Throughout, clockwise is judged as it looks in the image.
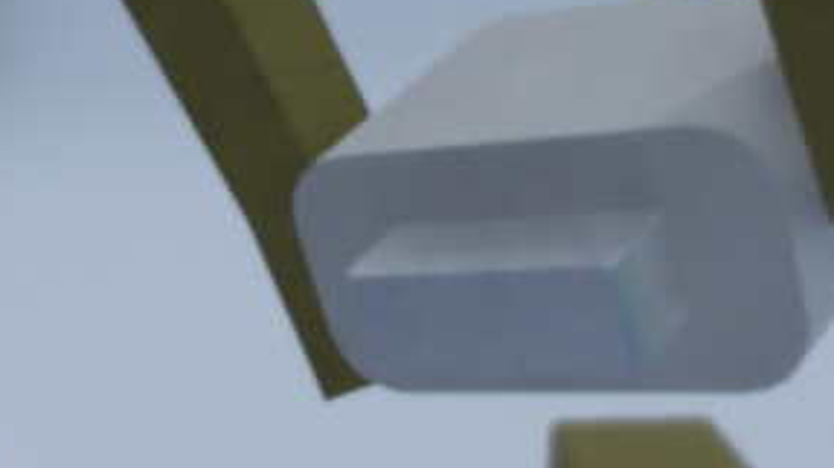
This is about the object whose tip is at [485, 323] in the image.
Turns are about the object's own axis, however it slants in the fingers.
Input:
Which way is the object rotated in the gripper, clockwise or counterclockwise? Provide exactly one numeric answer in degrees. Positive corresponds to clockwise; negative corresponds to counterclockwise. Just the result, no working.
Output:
16

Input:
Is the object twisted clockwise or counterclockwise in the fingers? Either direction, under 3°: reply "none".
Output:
Clockwise
